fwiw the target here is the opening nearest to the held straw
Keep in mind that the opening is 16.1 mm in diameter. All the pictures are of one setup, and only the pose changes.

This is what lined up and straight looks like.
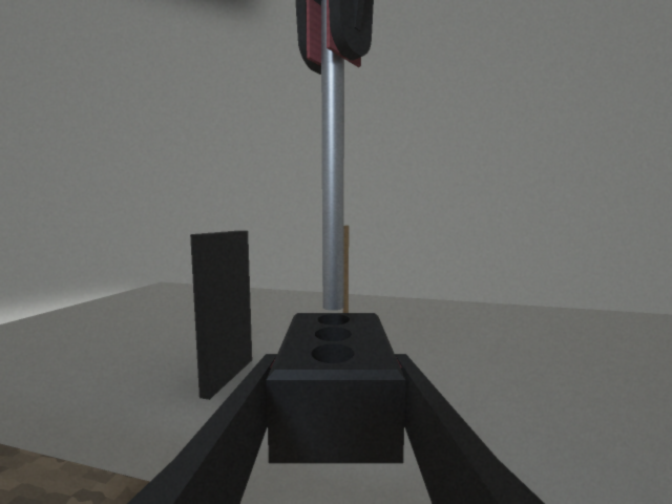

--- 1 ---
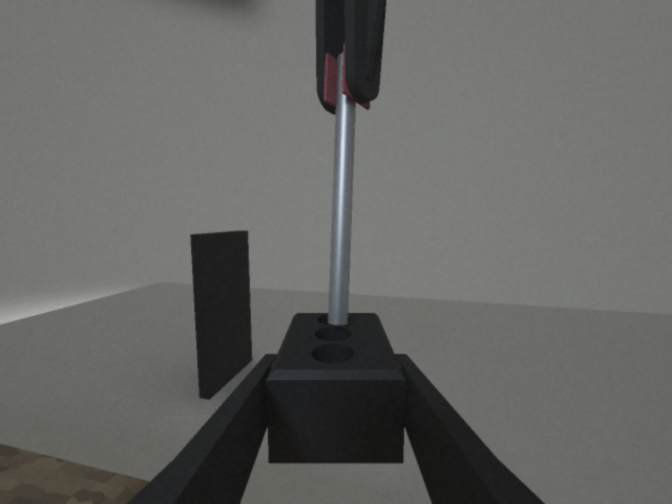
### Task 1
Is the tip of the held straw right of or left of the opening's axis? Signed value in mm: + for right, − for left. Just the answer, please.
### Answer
+2.1
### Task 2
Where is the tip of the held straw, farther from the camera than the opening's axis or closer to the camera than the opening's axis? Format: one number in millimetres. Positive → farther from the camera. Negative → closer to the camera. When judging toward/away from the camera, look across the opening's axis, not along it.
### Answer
+4.9
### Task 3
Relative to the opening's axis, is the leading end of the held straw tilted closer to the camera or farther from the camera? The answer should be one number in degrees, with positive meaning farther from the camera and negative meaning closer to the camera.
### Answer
-7
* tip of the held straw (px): (337,322)
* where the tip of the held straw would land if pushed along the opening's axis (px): (337,329)
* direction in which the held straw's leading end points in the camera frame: [-0.04, 1.00, -0.01]
